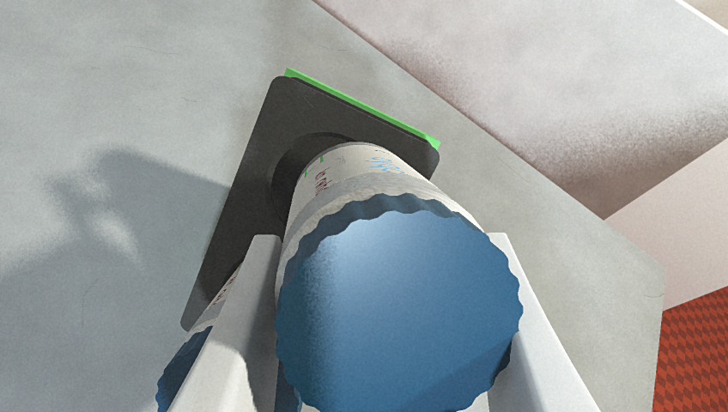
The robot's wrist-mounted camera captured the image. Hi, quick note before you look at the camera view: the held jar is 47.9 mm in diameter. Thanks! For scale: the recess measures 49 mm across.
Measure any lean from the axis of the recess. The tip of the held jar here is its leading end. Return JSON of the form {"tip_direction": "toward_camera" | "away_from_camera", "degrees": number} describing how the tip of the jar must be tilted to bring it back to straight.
{"tip_direction": "toward_camera", "degrees": 3}
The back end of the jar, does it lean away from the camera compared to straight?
No
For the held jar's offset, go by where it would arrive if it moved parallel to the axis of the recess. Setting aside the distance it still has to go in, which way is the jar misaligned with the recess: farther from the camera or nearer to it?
Nearer
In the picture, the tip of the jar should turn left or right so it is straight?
right
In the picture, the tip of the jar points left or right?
left
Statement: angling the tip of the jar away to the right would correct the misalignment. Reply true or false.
true
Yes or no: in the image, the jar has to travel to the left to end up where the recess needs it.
Yes
